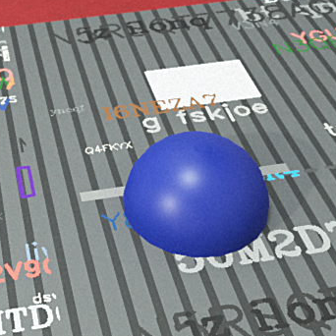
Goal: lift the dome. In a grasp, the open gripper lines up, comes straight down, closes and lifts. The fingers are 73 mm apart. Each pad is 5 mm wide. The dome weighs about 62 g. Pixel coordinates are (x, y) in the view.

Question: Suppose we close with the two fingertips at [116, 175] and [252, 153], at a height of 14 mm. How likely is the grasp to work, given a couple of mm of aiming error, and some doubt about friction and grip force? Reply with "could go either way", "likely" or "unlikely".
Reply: could go either way
